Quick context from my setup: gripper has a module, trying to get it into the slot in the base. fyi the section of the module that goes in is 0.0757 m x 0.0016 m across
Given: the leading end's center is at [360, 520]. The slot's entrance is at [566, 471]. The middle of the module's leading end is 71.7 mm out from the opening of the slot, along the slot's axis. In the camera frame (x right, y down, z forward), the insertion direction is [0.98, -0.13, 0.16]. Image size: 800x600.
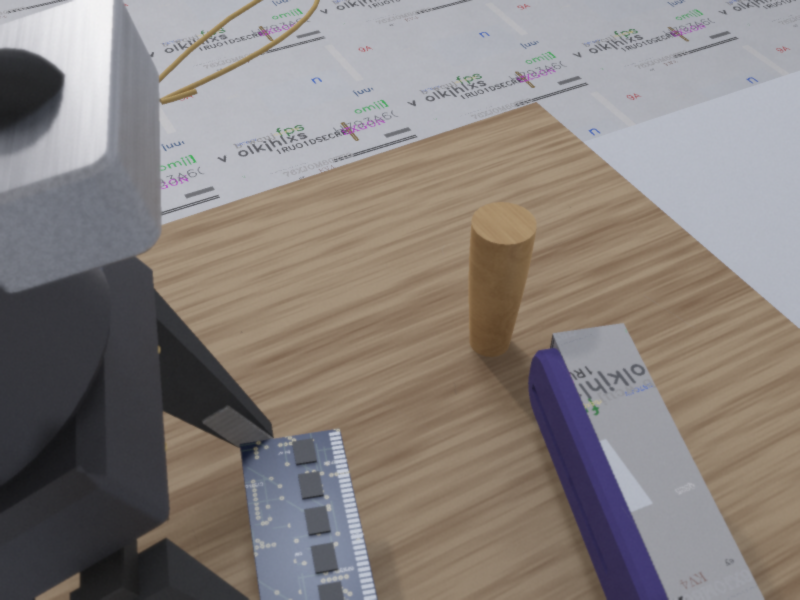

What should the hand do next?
Move the module 5 mm up in the image and 1 mm away from the camera. Then guide it straight in.
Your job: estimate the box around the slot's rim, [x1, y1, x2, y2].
[532, 383, 607, 574]
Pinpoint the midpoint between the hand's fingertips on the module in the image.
[277, 542]
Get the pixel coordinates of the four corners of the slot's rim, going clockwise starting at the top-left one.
[533, 383], [607, 568], [605, 574], [532, 389]
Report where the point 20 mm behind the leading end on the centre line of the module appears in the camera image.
[298, 531]
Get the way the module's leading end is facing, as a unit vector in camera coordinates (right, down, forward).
[0.98, -0.13, 0.16]
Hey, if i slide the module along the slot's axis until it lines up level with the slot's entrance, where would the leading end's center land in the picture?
[570, 485]
